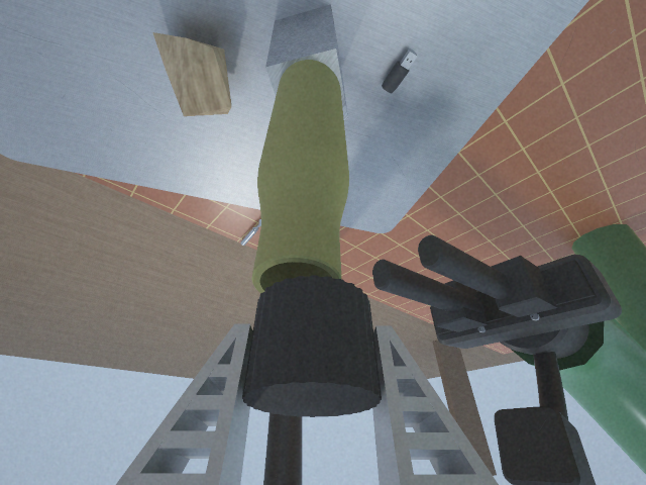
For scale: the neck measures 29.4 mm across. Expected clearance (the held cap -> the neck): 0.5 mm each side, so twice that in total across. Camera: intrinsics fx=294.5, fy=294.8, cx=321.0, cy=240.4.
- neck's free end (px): (297, 284)
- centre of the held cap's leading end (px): (314, 307)
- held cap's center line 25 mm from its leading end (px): (312, 397)
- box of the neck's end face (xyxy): [253, 257, 340, 305]
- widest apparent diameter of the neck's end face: 86 px
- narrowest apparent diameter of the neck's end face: 47 px
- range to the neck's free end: 9.8 cm
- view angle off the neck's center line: 57 degrees
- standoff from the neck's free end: 9 mm
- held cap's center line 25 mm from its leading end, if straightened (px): (312, 397)
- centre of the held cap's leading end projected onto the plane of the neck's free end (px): (314, 282)
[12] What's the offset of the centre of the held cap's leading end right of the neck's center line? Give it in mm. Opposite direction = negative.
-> +6
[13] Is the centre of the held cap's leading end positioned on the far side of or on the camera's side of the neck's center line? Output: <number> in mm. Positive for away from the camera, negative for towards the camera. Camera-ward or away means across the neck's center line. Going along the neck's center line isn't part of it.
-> -1
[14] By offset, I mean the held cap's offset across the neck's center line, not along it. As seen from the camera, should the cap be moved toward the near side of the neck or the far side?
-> far
